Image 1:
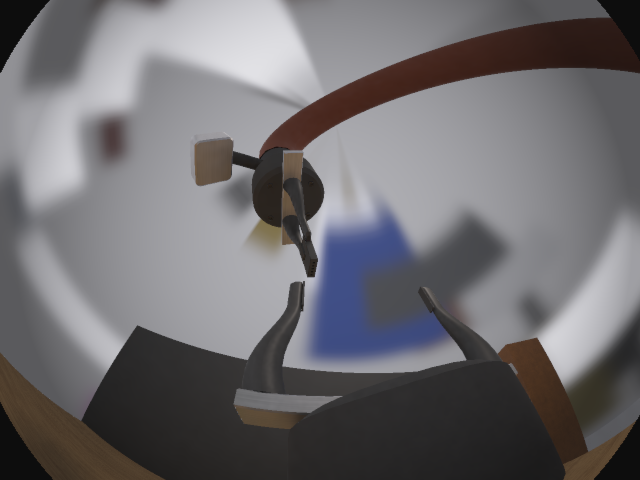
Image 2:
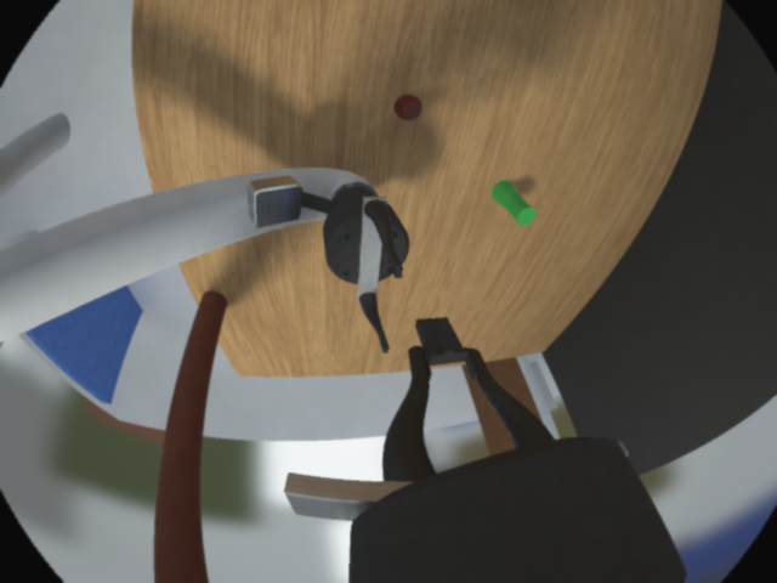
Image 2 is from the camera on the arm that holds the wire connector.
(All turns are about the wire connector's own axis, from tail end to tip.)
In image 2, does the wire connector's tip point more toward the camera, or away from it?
away
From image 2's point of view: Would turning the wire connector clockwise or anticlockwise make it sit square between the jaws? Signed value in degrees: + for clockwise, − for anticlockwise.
4.8
